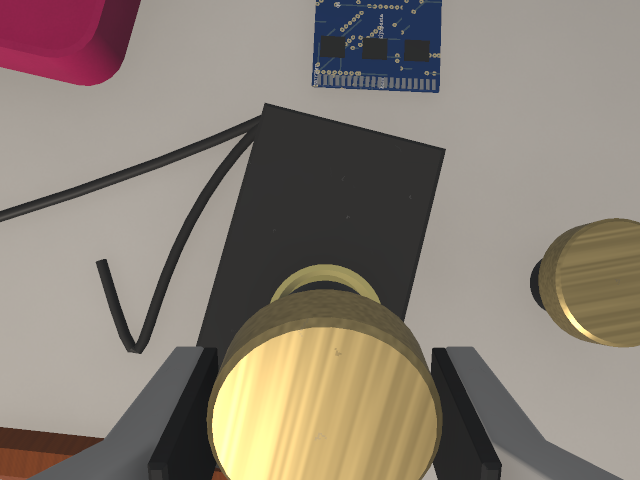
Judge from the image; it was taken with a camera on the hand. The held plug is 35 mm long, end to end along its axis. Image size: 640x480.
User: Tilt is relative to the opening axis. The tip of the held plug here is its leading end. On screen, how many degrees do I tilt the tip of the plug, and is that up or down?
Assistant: 21°, down
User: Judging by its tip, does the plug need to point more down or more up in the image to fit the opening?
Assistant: down
